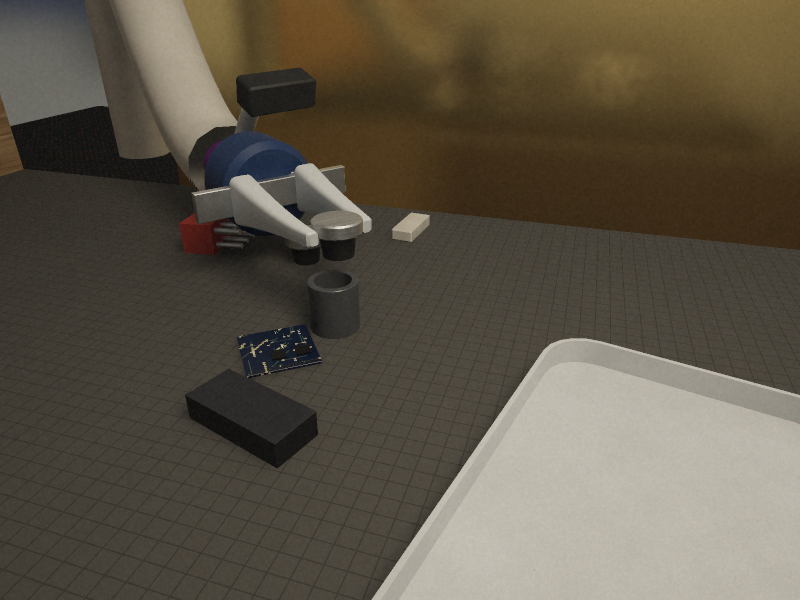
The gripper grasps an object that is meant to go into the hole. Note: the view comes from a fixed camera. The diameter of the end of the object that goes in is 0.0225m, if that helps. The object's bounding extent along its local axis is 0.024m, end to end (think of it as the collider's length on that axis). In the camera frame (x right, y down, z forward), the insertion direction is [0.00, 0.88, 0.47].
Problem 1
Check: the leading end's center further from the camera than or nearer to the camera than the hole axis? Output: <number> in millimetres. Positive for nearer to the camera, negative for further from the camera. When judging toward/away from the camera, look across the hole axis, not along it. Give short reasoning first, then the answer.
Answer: Leading end at (338,254), hole at (332,280)
Gap along the axis ≈ 9.4 mm
Pushed straight in, it lands at (339,268)
Its miss has a component of 10.9 px further from the camera
Scale that way ≈ 0.7 px/mm
Offset = 10.9 / 0.7 = 15.6 mm
Answer: -15.6
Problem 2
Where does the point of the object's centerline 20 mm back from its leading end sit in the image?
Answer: (337,224)
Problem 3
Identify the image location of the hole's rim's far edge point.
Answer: (332,271)
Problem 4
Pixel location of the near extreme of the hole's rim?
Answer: (333,288)
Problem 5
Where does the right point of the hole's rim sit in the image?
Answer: (351,278)
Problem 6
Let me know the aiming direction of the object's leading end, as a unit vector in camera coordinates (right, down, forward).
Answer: [0.01, 0.89, 0.46]
